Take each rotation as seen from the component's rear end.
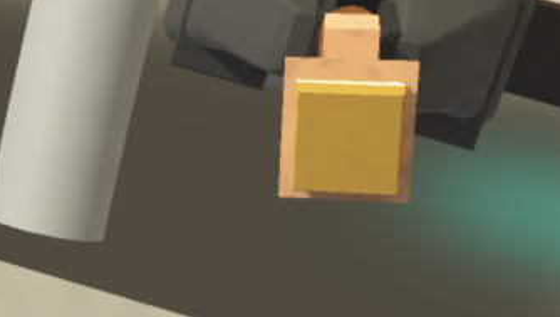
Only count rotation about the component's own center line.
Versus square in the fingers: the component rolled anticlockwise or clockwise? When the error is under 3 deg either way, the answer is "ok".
clockwise
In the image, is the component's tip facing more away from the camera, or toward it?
toward
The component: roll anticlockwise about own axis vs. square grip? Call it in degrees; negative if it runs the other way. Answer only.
-14
